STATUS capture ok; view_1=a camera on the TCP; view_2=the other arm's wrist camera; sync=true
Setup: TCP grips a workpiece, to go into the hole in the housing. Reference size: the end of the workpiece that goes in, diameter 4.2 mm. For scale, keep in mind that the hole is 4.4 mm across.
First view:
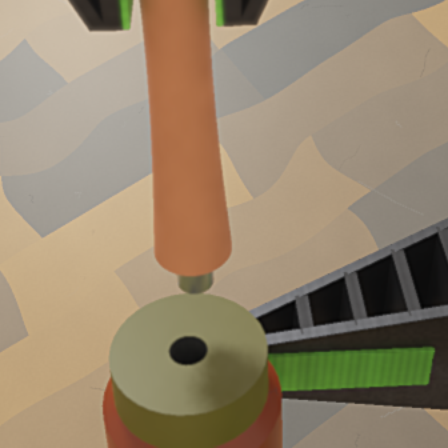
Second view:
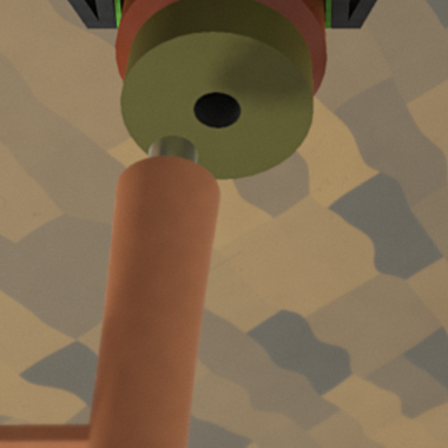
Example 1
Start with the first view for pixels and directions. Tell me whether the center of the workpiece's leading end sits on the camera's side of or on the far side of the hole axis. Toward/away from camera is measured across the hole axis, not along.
Far side

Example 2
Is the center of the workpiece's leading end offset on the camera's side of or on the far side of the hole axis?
Far side

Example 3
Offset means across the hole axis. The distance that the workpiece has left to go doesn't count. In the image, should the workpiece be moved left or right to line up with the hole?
Left

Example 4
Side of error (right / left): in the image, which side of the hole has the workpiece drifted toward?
Right
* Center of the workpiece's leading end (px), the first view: x=195, y=281
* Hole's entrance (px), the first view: x=188, y=350
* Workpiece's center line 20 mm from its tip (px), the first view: x=184, y=138
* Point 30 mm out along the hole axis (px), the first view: x=170, y=137
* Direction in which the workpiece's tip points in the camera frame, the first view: [0.03, 0.84, 0.54]
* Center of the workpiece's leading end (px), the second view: x=173, y=152
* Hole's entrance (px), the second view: x=217, y=110
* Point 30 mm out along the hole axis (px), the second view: x=194, y=392
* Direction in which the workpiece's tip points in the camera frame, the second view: [0.00, -0.63, 0.77]
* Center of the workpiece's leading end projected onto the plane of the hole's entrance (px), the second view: x=180, y=98
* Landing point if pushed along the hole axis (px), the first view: x=199, y=327
